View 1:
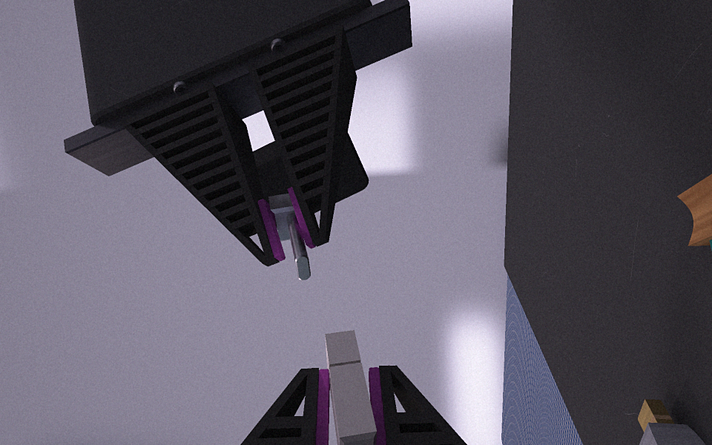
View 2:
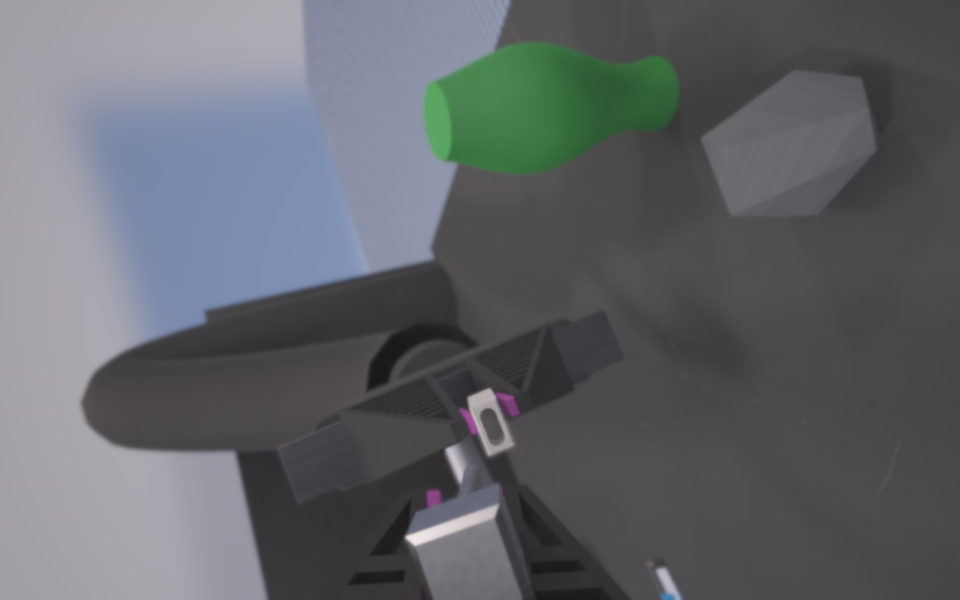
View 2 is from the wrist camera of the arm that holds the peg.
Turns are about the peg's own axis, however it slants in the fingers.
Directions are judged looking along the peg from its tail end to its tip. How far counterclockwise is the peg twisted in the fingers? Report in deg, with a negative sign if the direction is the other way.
17
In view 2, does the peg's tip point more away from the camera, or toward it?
Away
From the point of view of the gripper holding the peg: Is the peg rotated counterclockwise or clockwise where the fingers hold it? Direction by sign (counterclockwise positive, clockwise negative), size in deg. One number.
17
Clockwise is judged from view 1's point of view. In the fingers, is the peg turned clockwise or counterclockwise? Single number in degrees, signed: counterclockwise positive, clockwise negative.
-17
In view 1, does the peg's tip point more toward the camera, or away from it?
Toward
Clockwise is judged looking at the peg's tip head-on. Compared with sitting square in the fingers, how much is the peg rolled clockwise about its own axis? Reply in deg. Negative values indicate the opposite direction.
17
